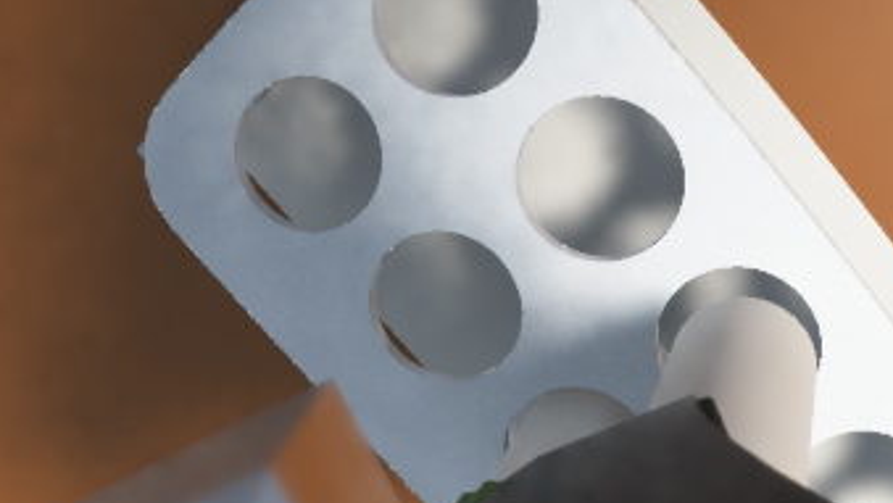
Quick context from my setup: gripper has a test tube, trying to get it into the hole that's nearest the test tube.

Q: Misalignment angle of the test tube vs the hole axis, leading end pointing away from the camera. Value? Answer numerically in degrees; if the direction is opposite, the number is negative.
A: 0
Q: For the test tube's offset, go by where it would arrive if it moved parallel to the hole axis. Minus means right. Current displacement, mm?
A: -1.5 mm
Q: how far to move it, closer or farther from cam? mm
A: closer, 1.1 mm
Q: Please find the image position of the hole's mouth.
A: (738, 346)
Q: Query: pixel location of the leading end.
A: (744, 363)
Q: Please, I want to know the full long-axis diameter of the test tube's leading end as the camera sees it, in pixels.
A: 131 px
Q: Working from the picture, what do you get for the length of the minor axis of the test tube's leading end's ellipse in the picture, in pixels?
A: 120 px
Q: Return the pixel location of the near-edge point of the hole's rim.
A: (755, 268)
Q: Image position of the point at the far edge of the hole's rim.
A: (721, 420)
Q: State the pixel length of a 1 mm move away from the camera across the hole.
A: 6.1
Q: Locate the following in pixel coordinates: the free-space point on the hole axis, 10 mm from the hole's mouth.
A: (732, 370)
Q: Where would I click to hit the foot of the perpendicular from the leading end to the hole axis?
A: (736, 355)
